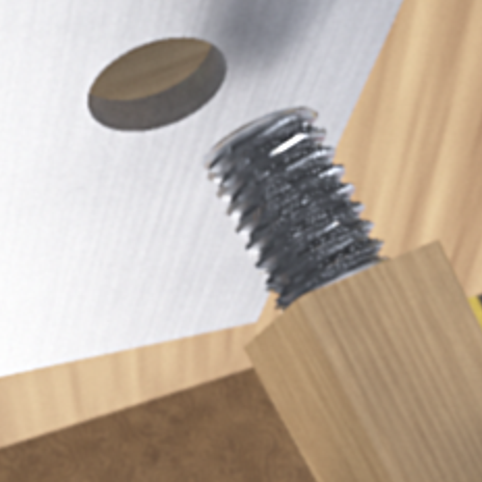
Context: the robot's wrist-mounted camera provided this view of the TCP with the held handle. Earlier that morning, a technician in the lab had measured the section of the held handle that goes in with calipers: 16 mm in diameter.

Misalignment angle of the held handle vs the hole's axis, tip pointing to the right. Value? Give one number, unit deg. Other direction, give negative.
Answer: -3
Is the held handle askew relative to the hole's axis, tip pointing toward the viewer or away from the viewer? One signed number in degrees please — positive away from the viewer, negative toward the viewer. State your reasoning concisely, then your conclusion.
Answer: If it were straight, the held handle would be seen about 59° from end-on
It's seen about 76° from end-on
Its back end leans 76 - 59 = 17° away from the viewer, so its tip points toward the viewer
Final answer: -17
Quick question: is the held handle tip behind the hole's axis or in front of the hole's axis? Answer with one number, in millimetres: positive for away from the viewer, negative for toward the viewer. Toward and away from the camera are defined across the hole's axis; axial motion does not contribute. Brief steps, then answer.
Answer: Tip at (257, 135), hole at (158, 86)
Gap along the axis ≈ 7.7 mm
Pushed straight in, it lands at (235, 87)
Its miss has a component of 30.5 px away from the viewer
Scale that way ≈ 4.7 px/mm
Offset = 30.5 / 4.7 = 6.5 mm
Final answer: 6.5
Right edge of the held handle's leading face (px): (309, 109)
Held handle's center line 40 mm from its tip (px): (406, 423)
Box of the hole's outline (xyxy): [86, 36, 226, 132]
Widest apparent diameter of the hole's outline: 146 px
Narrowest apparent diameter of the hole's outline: 85 px
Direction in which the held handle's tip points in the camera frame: [-0.46, -0.89, 0.04]
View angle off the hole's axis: 55°
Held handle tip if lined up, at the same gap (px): (180, 136)
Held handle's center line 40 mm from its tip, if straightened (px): (384, 413)
